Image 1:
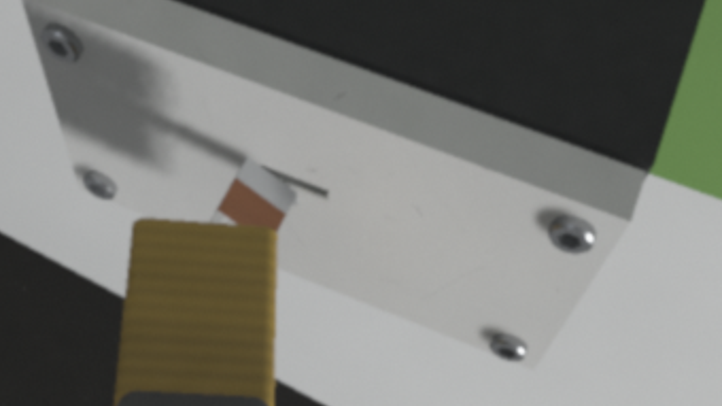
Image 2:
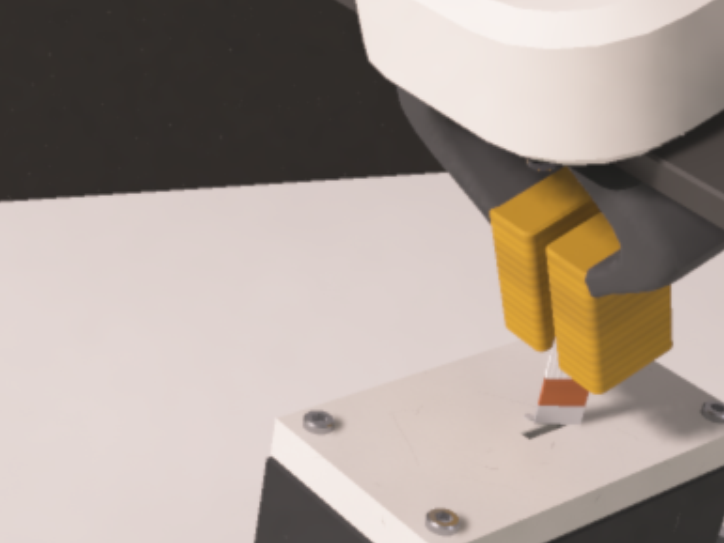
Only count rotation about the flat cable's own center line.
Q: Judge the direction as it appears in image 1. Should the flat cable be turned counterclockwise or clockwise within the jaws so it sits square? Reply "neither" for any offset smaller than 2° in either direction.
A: Counterclockwise

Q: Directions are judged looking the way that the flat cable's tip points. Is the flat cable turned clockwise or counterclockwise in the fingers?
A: Clockwise
